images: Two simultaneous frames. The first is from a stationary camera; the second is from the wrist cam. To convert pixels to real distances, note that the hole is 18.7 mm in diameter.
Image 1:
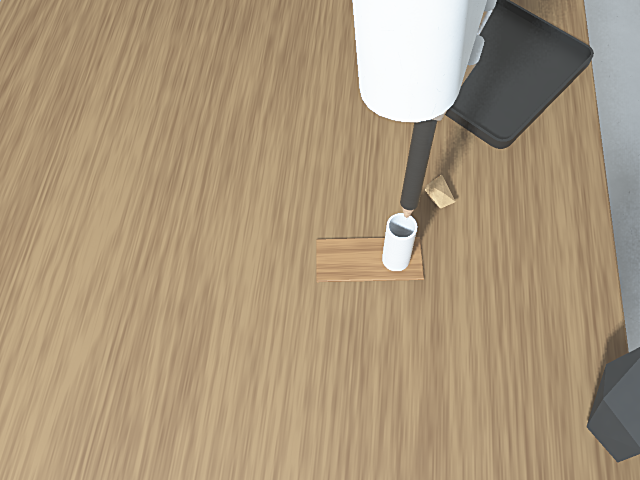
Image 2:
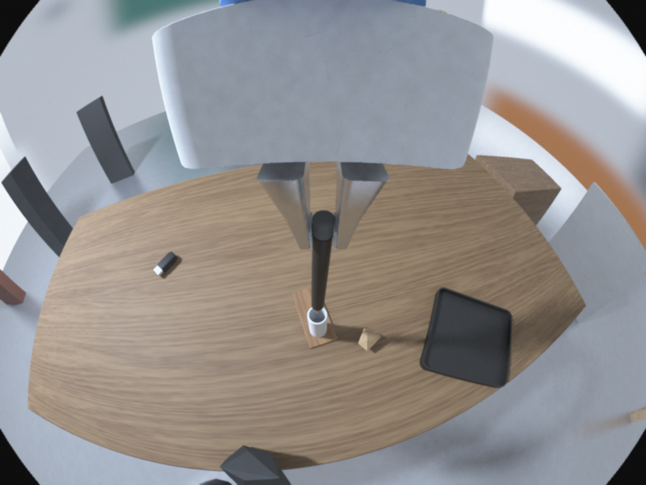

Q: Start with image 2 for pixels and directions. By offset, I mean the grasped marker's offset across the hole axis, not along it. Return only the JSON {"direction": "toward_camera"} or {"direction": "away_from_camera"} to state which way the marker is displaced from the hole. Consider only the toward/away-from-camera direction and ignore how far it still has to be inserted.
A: {"direction": "toward_camera"}
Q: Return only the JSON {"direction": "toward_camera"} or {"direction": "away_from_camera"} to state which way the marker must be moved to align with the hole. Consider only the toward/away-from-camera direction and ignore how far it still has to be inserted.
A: {"direction": "away_from_camera"}
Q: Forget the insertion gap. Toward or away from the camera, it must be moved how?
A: Away from the camera
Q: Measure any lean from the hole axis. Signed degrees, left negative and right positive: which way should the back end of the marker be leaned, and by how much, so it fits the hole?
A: -3°
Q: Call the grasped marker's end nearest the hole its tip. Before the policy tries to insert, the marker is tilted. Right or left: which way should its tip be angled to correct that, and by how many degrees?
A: Right, 3 degrees
